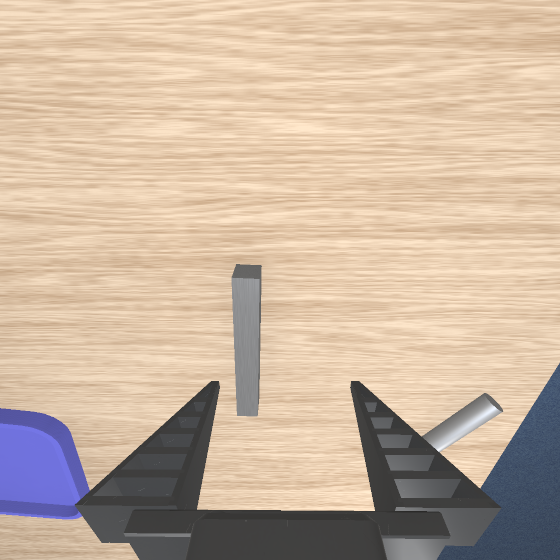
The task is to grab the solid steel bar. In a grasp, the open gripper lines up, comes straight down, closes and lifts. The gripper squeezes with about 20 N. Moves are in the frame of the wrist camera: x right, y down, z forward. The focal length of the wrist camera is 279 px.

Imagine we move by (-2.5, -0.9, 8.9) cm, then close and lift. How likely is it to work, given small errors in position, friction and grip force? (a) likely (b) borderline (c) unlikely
a

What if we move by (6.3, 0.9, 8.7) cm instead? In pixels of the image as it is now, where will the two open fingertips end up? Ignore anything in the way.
(324, 354) and (403, 354)

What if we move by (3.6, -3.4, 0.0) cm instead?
(295, 310) and (427, 309)

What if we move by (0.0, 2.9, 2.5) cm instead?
(229, 420) and (339, 420)
